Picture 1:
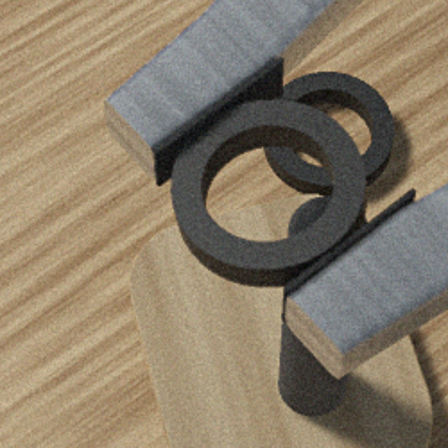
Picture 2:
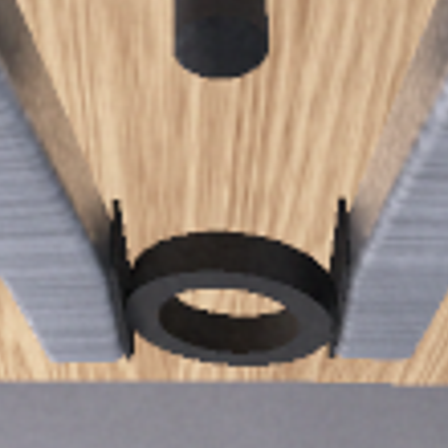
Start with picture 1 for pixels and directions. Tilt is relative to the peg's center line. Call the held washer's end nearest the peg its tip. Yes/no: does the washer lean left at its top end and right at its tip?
yes
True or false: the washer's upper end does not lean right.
true
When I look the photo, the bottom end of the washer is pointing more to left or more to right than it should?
right
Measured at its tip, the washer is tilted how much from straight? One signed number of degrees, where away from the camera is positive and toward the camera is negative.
-2°
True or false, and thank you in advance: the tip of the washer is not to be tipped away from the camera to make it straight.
False
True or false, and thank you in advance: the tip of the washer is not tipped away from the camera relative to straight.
True
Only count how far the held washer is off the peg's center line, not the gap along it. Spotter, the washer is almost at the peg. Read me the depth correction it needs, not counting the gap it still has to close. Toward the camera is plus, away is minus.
-9.5 mm
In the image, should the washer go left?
No
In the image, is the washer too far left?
Yes
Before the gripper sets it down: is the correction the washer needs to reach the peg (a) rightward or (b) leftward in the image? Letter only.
a
